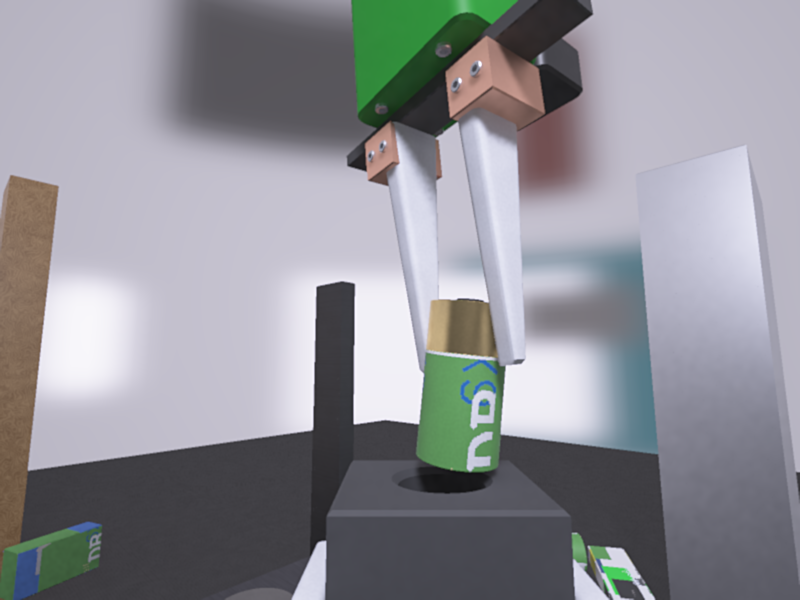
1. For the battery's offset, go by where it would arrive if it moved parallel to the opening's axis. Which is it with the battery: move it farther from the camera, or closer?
Move it closer to the camera, 7.3 mm.
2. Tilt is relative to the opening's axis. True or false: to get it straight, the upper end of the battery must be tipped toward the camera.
False
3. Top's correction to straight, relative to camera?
4° away from the camera.
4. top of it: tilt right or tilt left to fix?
left
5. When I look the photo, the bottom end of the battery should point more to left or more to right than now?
right
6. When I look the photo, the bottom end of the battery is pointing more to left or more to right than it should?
left
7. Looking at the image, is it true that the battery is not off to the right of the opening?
No
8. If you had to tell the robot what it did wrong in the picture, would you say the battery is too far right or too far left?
I'd say it's too far right.
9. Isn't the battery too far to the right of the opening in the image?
Yes
